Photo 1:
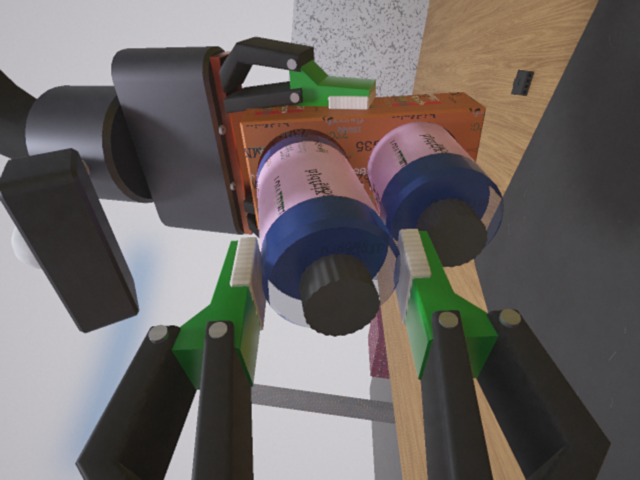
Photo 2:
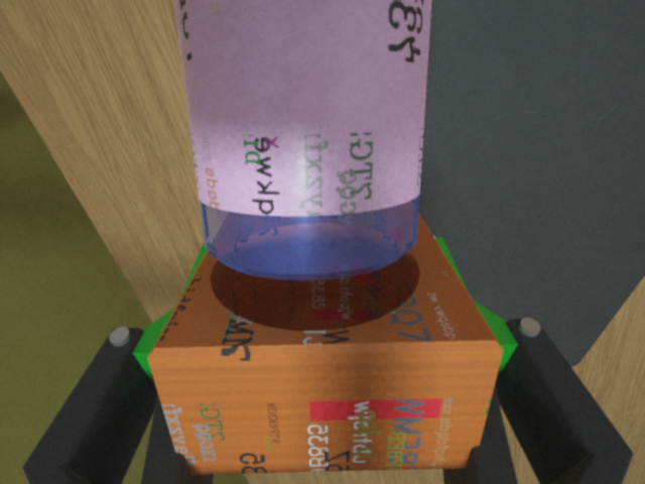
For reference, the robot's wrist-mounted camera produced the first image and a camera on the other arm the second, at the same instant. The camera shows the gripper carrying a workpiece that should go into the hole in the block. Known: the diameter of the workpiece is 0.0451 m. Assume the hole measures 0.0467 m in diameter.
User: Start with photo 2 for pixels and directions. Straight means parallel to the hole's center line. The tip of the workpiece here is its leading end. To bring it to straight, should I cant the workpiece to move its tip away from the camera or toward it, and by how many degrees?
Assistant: Tip away from the camera, 8.0°
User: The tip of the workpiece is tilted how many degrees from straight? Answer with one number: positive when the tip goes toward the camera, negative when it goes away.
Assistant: +8.0°
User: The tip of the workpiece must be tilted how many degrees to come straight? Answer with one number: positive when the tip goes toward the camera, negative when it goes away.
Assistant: -8.0°
